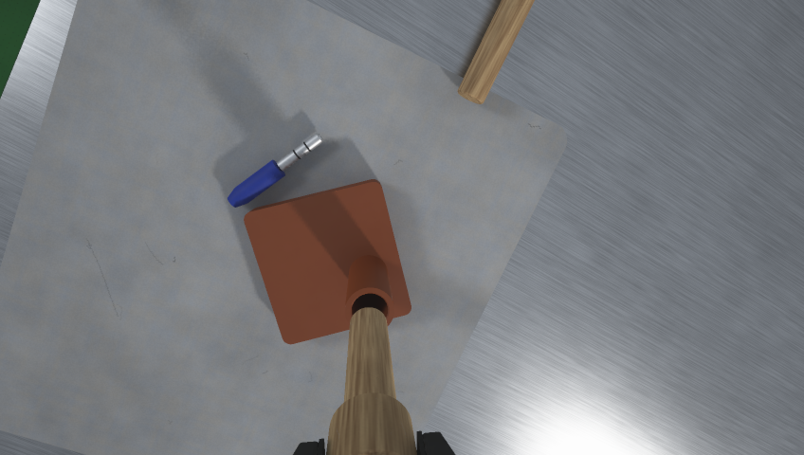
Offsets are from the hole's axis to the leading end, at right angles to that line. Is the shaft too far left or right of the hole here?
left

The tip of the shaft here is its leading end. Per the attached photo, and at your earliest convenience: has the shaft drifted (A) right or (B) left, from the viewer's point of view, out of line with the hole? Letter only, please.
B

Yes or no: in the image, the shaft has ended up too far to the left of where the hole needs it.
Yes
